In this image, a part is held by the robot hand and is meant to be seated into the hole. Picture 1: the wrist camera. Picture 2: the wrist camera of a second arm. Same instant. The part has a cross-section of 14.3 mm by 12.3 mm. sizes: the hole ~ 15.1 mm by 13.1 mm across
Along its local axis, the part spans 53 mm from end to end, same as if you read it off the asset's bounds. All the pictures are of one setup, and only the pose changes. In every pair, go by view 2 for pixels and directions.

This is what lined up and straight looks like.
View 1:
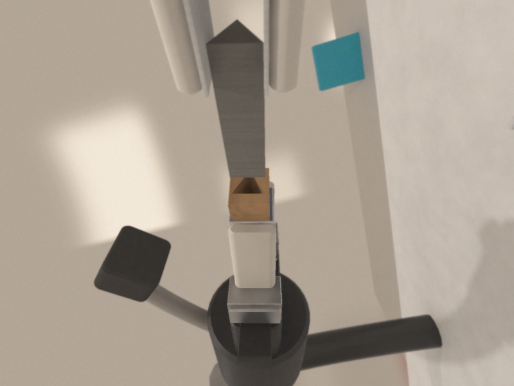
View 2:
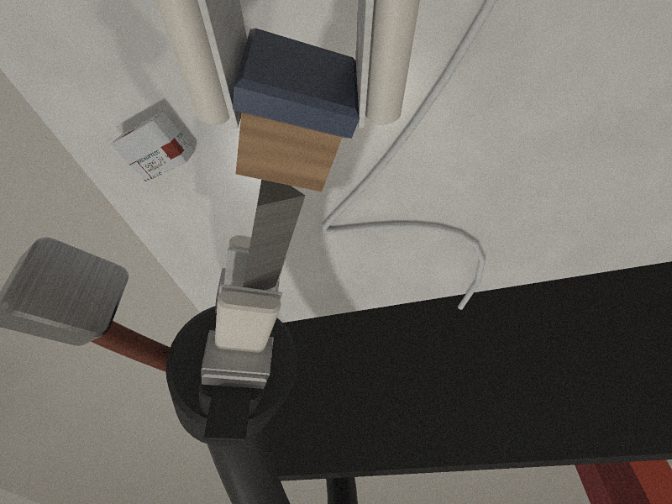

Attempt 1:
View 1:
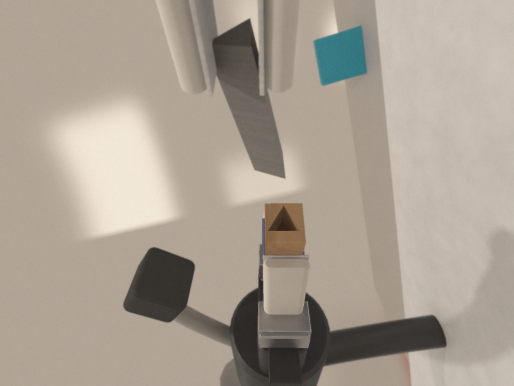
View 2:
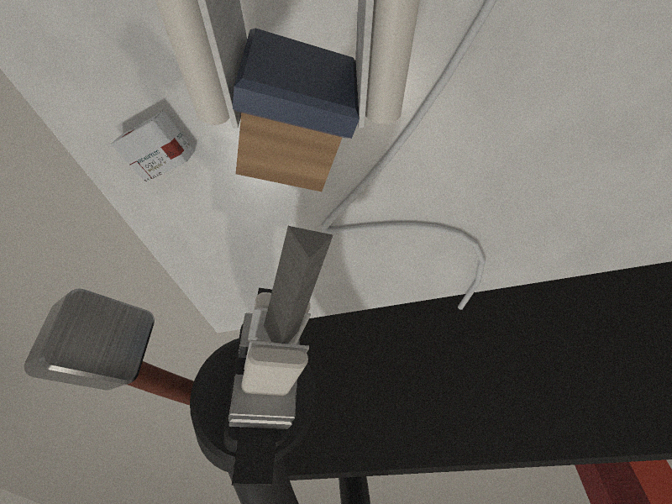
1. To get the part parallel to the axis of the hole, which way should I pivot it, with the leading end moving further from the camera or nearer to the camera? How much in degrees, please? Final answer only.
Nearer, 11°
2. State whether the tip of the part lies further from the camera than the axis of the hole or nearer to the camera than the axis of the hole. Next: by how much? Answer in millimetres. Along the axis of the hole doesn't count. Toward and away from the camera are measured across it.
Nearer, 2.7 mm
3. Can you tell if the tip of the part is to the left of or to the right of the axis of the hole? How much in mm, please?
Right, 13.4 mm
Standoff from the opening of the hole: 24.1 mm
